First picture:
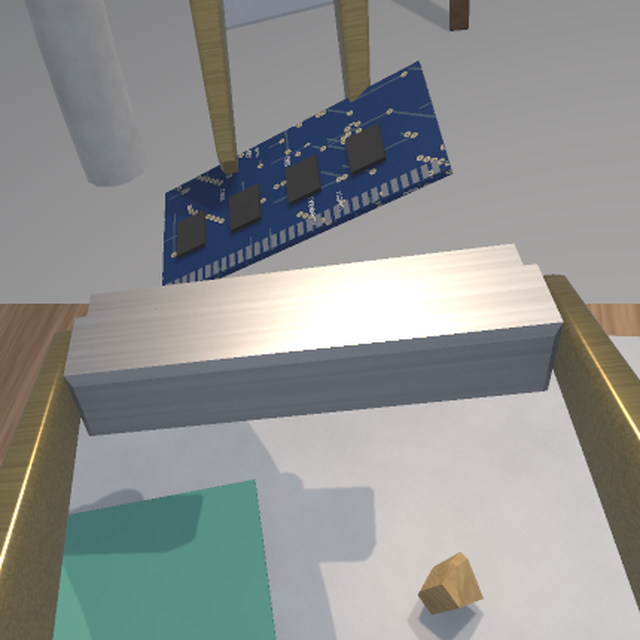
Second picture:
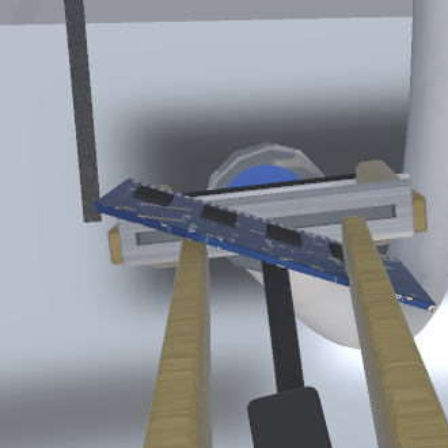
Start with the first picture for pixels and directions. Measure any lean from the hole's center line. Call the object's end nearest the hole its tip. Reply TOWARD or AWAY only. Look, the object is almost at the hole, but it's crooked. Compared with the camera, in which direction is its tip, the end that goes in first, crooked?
AWAY
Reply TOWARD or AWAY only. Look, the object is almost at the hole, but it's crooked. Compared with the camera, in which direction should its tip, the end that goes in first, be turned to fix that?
TOWARD
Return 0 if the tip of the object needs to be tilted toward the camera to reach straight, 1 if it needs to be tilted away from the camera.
0
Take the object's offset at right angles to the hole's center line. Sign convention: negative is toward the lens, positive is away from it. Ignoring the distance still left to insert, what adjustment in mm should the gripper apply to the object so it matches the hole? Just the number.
-2
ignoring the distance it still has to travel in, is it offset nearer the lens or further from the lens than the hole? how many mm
further from the lens, 2 mm
